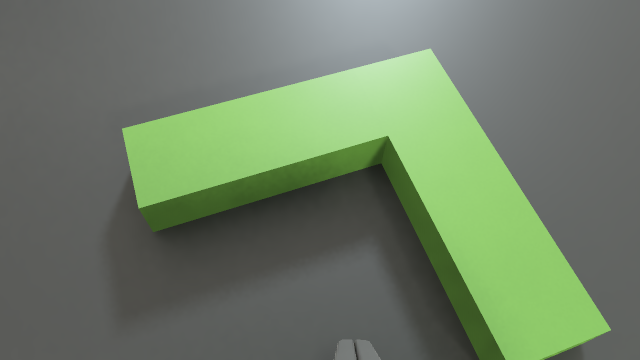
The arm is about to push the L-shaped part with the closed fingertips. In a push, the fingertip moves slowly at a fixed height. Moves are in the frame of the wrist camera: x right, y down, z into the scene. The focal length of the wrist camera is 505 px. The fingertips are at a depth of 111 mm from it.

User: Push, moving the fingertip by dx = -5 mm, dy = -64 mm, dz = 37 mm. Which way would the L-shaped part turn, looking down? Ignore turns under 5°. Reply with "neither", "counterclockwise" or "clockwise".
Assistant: clockwise
